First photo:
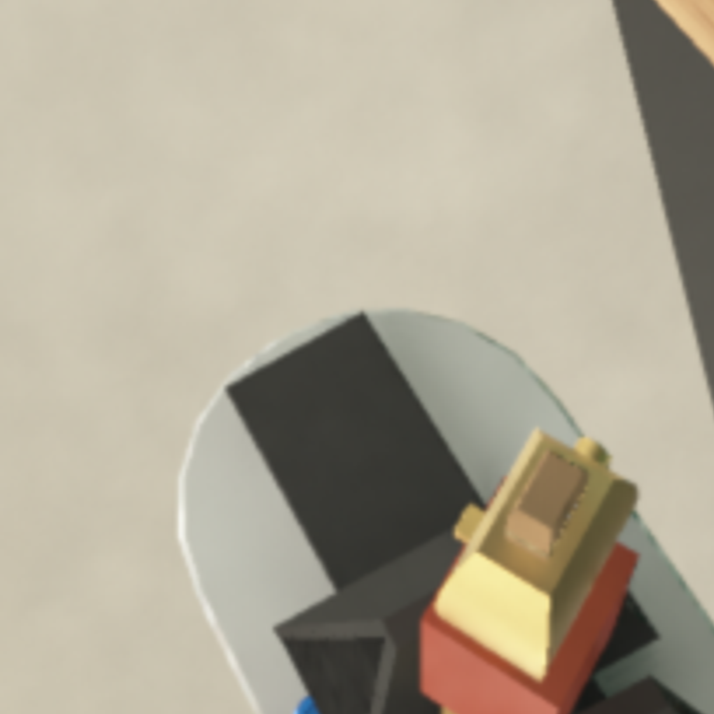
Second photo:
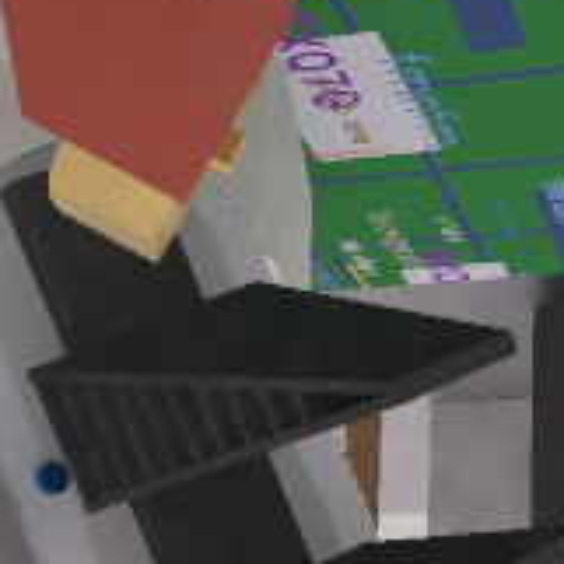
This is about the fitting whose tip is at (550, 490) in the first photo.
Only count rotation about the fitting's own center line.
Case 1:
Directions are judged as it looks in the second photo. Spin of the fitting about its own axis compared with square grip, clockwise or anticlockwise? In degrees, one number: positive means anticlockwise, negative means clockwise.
-29

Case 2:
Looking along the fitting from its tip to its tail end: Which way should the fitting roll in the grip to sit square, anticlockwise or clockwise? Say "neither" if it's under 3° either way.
clockwise

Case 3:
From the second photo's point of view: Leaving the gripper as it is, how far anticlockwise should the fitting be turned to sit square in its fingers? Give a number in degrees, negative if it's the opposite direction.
+29

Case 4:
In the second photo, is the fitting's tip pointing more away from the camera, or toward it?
away
